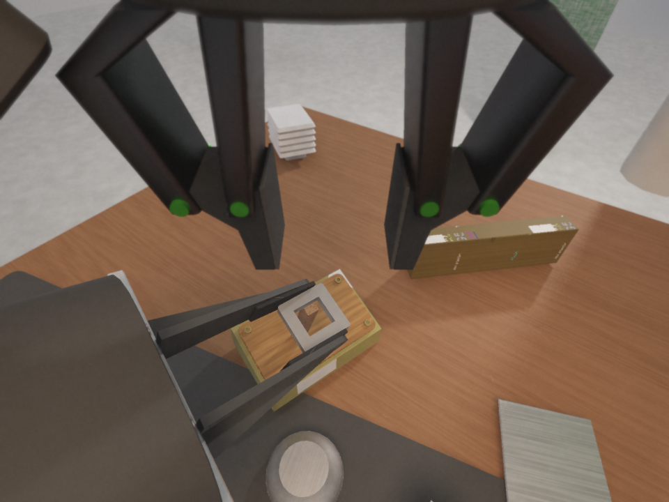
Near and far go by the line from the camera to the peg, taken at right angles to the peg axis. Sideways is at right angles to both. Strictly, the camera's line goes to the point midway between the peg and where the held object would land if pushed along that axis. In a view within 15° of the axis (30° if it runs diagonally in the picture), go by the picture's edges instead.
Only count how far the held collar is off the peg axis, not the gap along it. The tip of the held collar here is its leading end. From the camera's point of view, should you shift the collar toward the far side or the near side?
The far side

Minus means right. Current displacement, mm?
-3.7 mm

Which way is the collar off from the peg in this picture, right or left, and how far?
Right, 3.7 mm

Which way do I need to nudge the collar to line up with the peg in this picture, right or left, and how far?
Left, 3.7 mm
